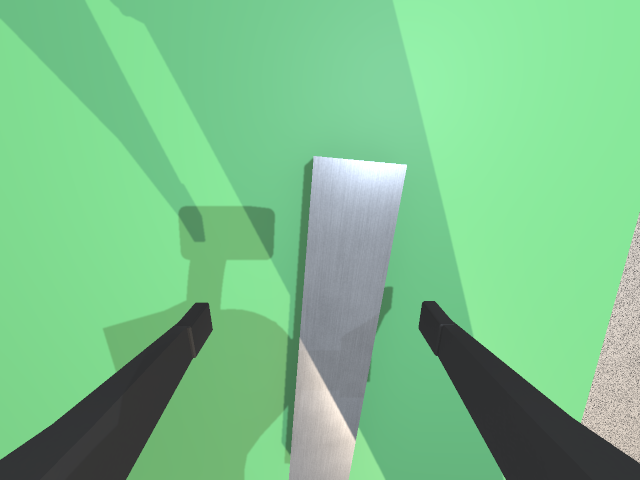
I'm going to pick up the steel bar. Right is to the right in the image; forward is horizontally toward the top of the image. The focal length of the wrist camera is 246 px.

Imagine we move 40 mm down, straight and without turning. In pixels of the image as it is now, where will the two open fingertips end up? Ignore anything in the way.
(240, 273) and (390, 273)

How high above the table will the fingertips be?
-10 mm

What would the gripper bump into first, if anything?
The table

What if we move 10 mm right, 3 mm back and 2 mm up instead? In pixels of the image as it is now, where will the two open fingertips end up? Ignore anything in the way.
(236, 325) and (446, 324)

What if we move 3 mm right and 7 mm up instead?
(211, 327) and (435, 326)
